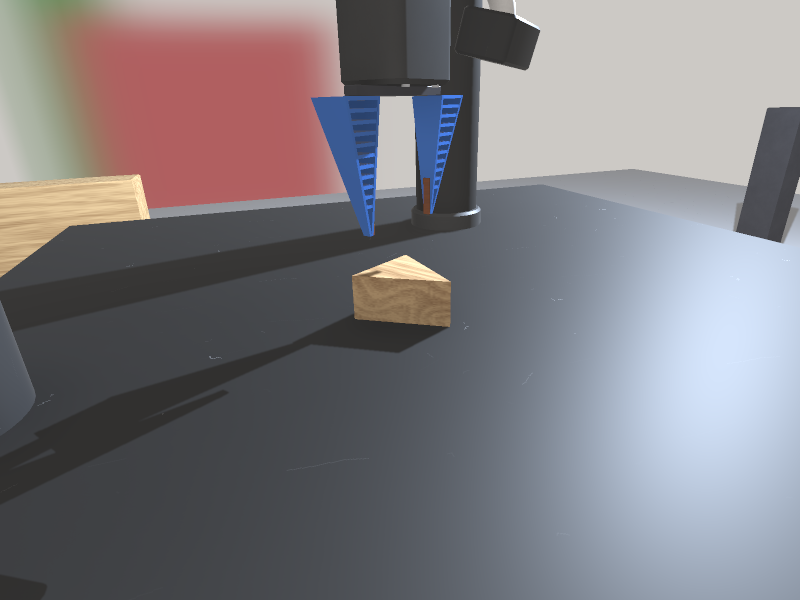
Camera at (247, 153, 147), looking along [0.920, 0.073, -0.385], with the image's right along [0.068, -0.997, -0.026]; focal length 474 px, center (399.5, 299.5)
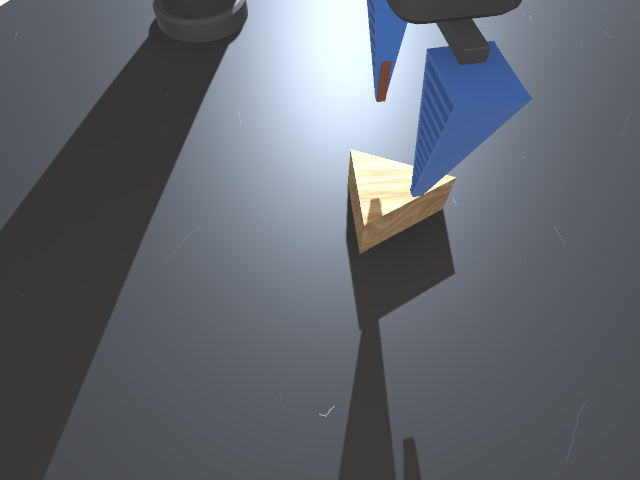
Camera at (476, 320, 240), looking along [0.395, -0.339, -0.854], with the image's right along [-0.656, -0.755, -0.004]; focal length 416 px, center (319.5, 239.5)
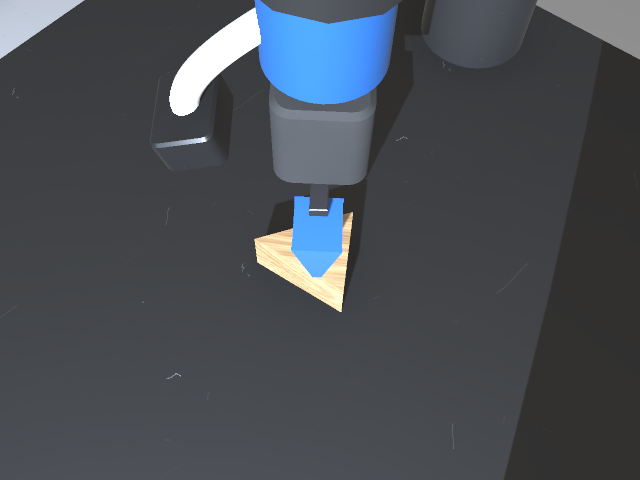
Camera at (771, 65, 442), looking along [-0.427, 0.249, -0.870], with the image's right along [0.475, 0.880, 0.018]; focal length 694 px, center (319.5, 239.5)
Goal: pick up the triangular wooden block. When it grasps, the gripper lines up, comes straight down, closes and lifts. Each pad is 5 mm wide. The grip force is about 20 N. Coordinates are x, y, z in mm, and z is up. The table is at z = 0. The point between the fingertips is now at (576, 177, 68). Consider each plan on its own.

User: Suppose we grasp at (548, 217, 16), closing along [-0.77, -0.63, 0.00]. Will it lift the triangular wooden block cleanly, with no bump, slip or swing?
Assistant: No

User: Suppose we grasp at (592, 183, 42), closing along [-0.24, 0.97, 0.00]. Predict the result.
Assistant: The fingers miss it, and close on air.

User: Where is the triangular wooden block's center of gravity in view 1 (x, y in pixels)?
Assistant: (402, 291)

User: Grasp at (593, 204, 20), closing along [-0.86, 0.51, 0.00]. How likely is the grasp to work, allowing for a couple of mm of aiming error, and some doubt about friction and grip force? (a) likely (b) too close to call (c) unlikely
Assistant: c

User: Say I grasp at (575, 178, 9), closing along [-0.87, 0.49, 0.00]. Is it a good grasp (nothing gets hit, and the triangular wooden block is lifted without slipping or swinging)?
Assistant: Yes.

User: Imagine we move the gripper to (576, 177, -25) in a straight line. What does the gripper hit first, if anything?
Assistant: The table
